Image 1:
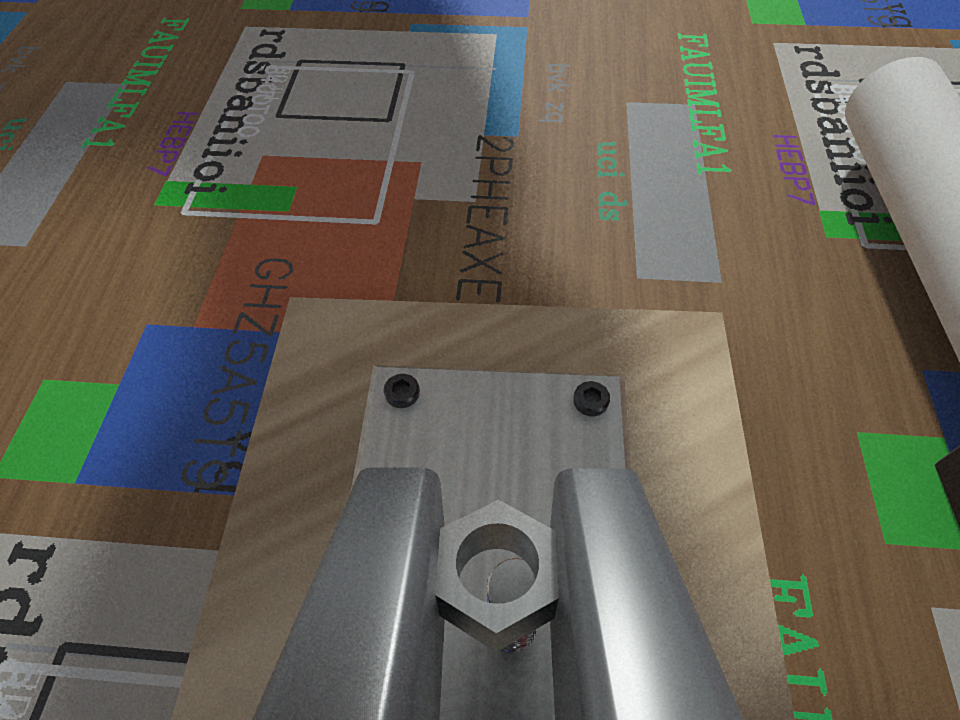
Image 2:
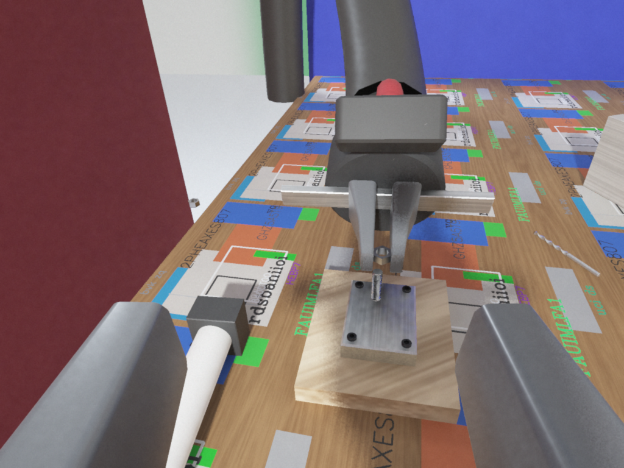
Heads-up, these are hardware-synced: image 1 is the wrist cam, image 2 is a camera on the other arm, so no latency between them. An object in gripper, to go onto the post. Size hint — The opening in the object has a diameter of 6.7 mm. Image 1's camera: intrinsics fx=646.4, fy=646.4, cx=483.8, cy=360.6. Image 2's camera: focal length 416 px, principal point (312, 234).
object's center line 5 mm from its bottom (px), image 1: (497, 562)
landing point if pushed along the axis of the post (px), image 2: (380, 269)
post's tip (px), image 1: (516, 586)
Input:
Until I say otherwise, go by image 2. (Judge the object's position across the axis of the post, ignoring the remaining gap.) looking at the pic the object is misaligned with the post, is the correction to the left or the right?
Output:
to the left
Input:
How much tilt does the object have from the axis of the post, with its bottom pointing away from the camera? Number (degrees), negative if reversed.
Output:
7
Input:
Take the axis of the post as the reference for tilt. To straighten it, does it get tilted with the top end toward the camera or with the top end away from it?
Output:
Top away
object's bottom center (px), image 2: (381, 258)
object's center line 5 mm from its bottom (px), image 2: (382, 252)
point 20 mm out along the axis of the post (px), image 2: (379, 243)
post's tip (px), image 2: (377, 271)
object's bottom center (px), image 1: (497, 585)
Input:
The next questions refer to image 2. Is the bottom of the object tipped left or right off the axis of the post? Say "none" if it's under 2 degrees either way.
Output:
none
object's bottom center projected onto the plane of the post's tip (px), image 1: (497, 606)
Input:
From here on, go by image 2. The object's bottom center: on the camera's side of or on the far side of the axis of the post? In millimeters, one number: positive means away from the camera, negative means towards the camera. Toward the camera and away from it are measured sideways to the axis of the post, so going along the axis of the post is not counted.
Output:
2
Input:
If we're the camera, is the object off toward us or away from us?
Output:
away from us
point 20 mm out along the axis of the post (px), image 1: (523, 517)
